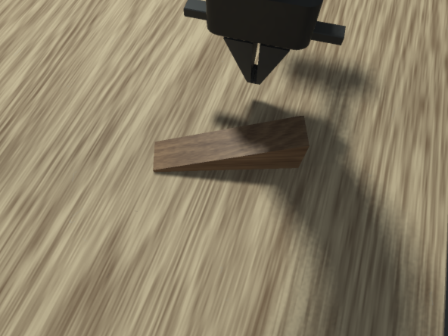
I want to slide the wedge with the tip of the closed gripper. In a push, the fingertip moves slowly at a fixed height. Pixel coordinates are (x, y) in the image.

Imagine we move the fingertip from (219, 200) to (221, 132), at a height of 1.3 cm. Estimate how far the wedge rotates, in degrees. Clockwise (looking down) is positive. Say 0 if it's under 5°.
32
